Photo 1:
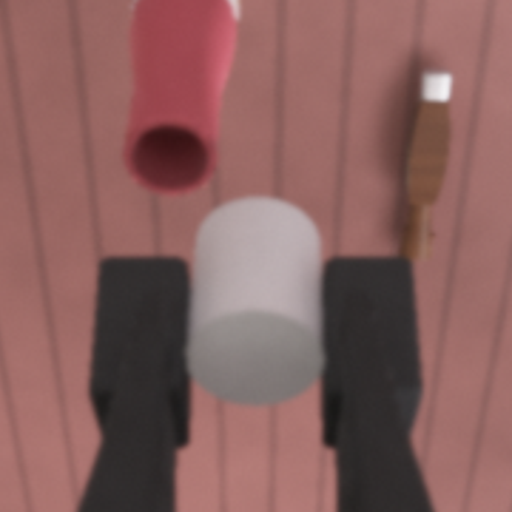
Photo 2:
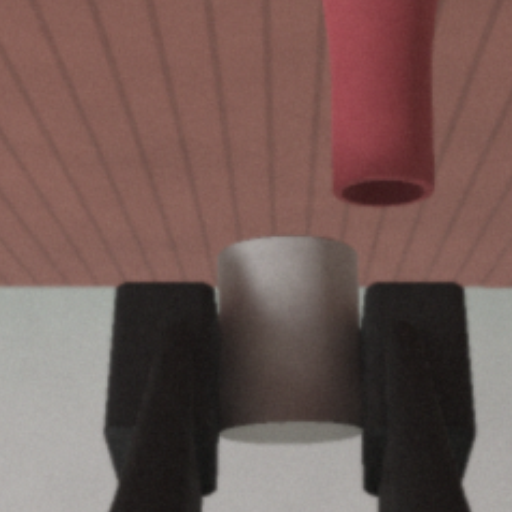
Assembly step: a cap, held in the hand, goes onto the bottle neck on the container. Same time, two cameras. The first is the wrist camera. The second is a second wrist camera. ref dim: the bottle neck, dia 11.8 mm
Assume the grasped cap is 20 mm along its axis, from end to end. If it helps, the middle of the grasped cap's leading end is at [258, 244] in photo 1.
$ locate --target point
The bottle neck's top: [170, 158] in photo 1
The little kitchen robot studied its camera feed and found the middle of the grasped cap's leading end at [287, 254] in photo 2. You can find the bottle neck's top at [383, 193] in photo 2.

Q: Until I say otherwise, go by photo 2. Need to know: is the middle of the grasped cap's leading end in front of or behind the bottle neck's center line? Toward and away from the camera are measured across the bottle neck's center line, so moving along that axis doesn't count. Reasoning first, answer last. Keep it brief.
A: Photo 2: leading end at [287, 254], bottle neck at [383, 193]
Photo 1: leading end at [258, 244], bottle neck at [170, 158]
Let g be the gap along the axis, d the offset away from photo 2's camera, and s the offset to the right in photo 2
s ≈ -10.7 mm
In photo 2 it looks 6.4 mm out along the axis: 0.96 g + 0.29 d + 0.01 s = 6.4
In photo 1 it looks 9.3 mm out along the axis: 0.56 g - 0.82 d + 0.14 s = 9.3
Solving: g = 8.9 mm, d = -7.1 mm
Answer: In front

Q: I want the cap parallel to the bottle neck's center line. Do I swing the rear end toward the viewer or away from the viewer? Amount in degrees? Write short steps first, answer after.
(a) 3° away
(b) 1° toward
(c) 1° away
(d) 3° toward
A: If it were straight, the cap would be seen about 76° from end-on
It's seen about 73° from end-on
Its rear end leans 76 - 73 = 3° toward the viewer, so its leading end points away from the viewer
Answer: a

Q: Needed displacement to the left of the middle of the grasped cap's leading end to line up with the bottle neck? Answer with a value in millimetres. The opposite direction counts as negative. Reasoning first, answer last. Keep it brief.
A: Leading end at [287, 254], bottle neck at [383, 193]
Gap along the axis ≈ 9.0 mm
Pushed straight on, it lands at [287, 175]
Its miss has a component of 95.5 px to the left
Scale that way ≈ 8.9 px/mm
Offset = 95.5 / 8.9 = 10.7 mm
Answer: -10.7

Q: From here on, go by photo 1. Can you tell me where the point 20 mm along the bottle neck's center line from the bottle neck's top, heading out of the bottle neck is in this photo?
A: [159, 257]

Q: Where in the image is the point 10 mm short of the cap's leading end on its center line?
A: [256, 300]

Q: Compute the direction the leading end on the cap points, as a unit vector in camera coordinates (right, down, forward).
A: [0.02, -0.67, 0.74]

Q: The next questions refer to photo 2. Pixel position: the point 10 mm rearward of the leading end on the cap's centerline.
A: [289, 344]

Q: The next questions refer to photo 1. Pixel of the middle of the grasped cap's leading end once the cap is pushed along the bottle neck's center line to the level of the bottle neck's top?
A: [258, 201]
